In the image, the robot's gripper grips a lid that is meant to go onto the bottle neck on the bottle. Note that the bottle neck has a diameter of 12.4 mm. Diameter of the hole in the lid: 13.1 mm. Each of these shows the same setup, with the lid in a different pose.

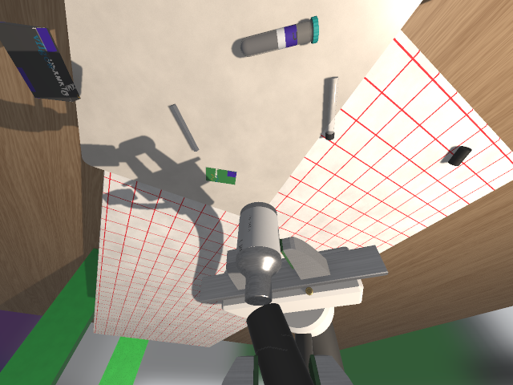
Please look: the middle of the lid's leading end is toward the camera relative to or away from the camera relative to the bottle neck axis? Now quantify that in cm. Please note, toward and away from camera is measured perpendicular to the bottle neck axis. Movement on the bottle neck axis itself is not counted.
away, 0.34 cm
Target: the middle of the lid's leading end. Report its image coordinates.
(263, 313)
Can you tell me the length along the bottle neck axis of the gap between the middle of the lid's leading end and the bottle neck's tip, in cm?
0.40 cm

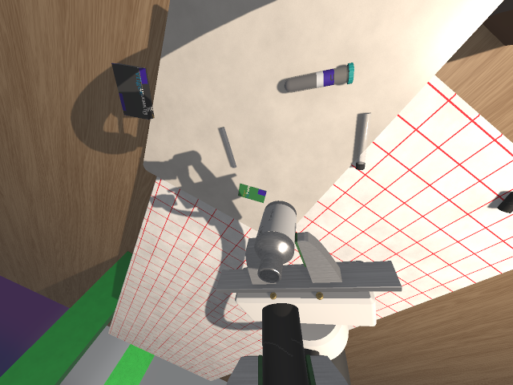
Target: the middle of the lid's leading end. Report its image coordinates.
(280, 309)
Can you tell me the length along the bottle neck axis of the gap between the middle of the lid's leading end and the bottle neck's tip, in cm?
1.51 cm

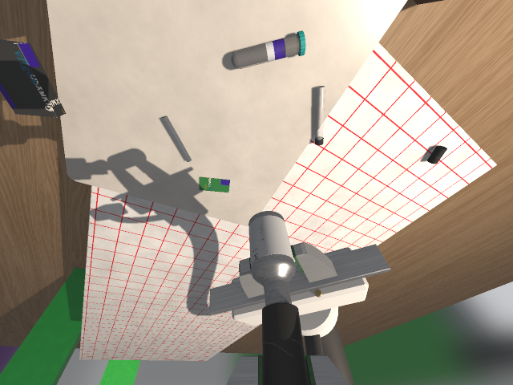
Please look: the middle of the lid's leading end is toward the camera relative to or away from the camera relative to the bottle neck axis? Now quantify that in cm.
toward, 0.43 cm
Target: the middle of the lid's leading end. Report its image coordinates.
(280, 309)
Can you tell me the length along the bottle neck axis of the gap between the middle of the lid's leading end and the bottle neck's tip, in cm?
0.23 cm

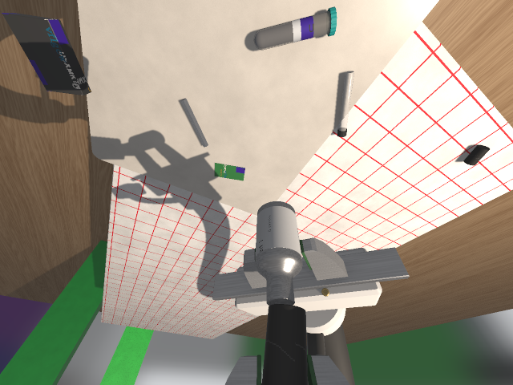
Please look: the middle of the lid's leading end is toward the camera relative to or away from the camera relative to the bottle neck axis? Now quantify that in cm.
away, 0.12 cm
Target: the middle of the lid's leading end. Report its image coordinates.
(286, 308)
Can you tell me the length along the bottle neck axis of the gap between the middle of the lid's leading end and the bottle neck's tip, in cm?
0.17 cm
